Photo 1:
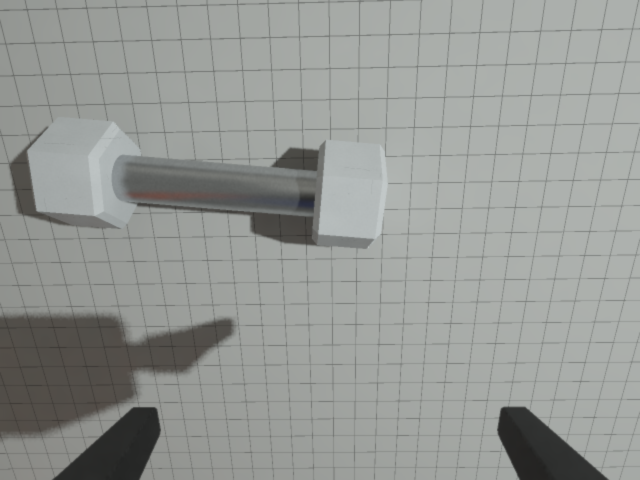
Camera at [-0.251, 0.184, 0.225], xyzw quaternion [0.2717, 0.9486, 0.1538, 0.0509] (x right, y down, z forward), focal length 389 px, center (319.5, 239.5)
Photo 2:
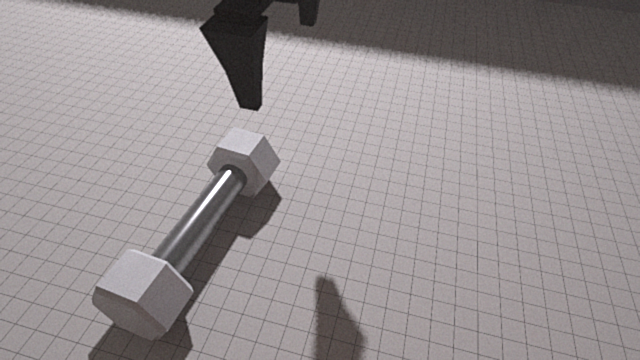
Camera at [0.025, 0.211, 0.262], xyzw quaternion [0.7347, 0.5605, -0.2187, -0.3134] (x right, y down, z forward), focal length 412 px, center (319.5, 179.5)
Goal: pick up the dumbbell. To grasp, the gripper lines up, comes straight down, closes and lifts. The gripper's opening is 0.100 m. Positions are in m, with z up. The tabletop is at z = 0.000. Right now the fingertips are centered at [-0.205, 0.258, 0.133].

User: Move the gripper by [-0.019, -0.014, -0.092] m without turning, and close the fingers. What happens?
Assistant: A finger catches its edge, and pushes it aside.

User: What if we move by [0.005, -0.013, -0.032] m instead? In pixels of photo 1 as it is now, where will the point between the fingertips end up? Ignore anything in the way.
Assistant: [296, 335]

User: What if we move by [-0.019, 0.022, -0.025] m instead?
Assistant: [404, 387]

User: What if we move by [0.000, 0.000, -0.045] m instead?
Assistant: [327, 335]

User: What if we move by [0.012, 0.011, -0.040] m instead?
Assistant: [317, 375]

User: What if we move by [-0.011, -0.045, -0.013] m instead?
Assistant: [278, 265]
